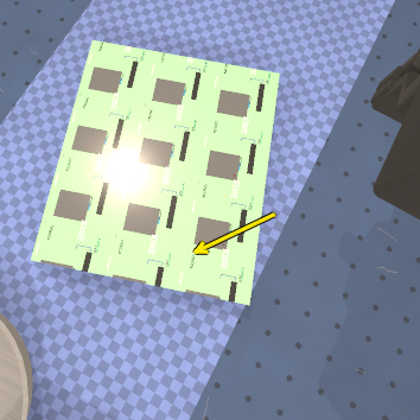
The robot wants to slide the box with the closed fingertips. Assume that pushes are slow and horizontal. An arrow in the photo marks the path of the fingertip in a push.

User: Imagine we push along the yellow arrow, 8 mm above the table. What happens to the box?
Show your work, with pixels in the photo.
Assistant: The push goes from [273, 214] to [196, 251].
In the photo, it goes mostly left.
The center of mass is at [163, 165].
The push's line passes below the center of mass.
Pushing left, below the center of mass, turns it clockwise.
Answer: It slides, and turns clockwise by about 25° (seen from above).
